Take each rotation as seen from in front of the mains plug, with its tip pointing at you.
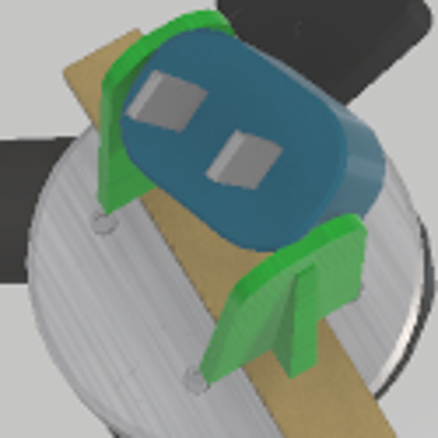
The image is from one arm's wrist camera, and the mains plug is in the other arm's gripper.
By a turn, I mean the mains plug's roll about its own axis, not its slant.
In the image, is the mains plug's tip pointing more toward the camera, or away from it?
Toward
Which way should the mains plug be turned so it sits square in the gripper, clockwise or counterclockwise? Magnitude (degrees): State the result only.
Clockwise, 19 degrees
